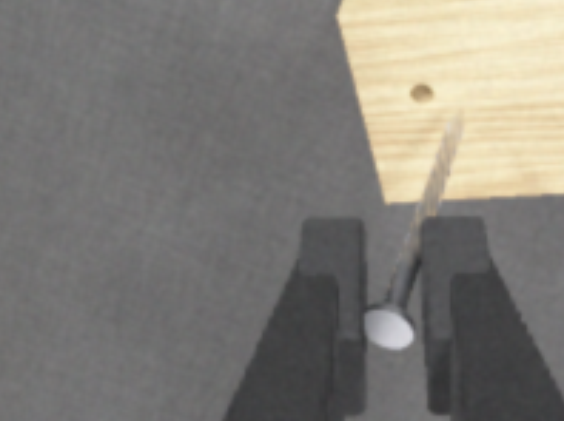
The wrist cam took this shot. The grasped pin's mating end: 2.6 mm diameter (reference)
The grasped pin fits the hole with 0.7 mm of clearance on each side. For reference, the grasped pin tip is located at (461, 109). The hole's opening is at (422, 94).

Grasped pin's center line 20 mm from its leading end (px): (432, 193)
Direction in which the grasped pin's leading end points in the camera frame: [0.29, -0.50, 0.82]
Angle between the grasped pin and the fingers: 16°
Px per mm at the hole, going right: 6.1
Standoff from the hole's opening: 8.3 mm
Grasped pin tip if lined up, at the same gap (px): (418, 124)
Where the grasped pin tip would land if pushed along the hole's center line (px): (463, 78)
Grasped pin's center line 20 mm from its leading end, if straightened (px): (456, 200)
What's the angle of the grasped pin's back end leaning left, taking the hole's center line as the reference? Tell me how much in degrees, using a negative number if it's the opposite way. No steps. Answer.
9
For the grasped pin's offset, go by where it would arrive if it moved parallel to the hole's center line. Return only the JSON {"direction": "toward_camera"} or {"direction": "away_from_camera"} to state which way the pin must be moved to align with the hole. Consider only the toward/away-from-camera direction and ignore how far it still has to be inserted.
{"direction": "away_from_camera"}
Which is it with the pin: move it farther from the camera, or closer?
Move it farther from the camera, 3.8 mm.
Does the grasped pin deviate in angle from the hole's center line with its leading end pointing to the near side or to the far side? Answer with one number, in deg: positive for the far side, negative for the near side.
1
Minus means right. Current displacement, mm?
-6.4 mm
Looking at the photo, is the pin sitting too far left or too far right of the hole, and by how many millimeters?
Too far right, 6.4 mm
